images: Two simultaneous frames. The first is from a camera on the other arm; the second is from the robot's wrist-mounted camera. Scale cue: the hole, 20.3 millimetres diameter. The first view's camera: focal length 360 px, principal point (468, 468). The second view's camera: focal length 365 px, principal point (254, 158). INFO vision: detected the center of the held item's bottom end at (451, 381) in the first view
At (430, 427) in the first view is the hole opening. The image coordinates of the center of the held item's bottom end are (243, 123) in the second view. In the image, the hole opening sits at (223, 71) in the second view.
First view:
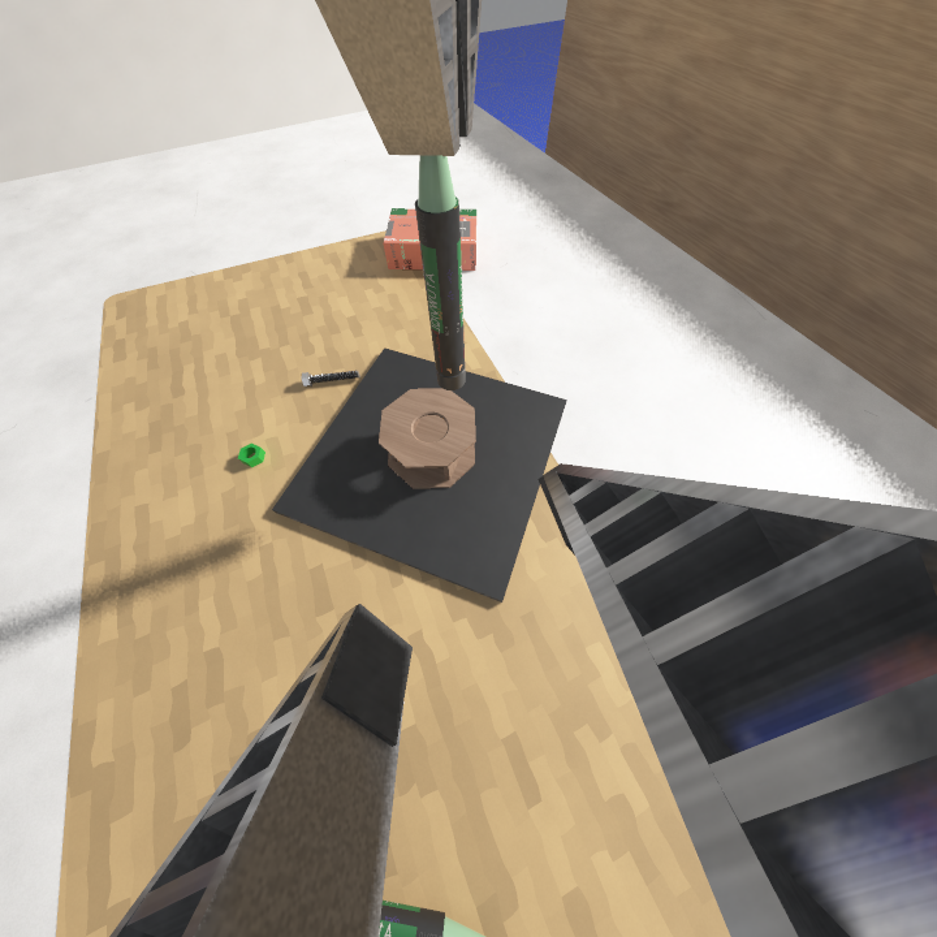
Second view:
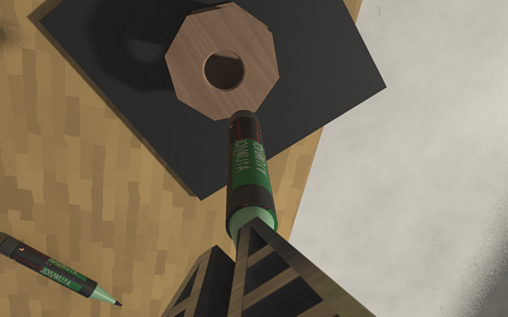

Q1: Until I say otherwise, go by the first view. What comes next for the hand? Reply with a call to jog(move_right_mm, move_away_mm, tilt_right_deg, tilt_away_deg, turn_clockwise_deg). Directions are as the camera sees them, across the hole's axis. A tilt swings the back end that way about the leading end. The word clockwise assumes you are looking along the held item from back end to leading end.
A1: jog(-13.7, 6.6, 1, -1, 0)
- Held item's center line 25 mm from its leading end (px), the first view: (448, 338)
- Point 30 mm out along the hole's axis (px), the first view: (424, 392)
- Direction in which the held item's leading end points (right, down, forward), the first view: [0.02, 0.50, 0.87]
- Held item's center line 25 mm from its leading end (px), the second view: (245, 146)
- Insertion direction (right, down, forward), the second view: [-0.05, -0.45, 0.89]
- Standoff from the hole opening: 43.1 mm
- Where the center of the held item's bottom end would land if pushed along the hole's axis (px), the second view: (241, 93)
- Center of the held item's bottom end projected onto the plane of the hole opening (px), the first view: (454, 433)
